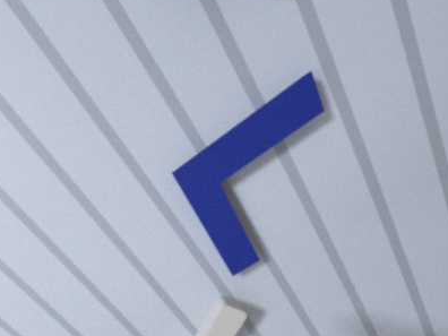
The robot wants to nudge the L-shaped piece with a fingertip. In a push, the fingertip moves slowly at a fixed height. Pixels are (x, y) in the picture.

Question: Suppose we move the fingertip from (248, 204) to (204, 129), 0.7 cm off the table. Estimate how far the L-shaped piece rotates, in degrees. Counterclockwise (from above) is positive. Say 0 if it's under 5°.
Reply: 0
